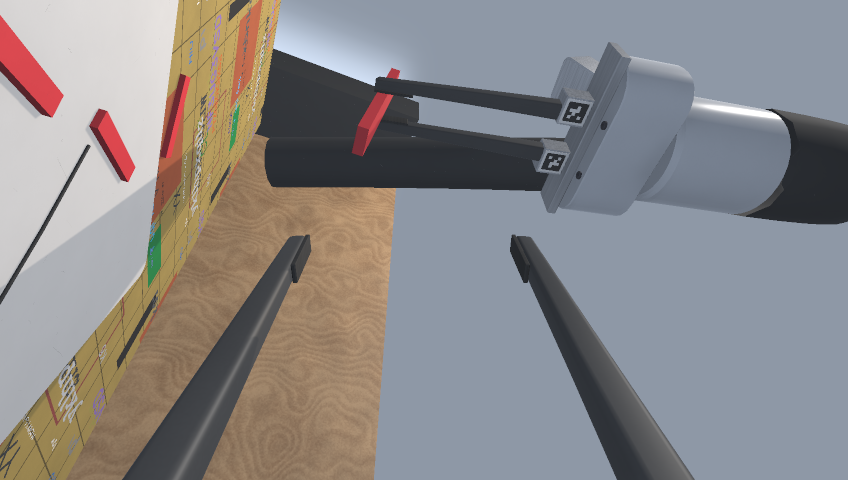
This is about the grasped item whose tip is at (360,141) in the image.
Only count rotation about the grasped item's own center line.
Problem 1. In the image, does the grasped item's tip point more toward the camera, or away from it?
Toward
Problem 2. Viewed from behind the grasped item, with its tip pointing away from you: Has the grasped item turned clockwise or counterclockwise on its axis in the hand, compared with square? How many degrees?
Counterclockwise, 5.7°
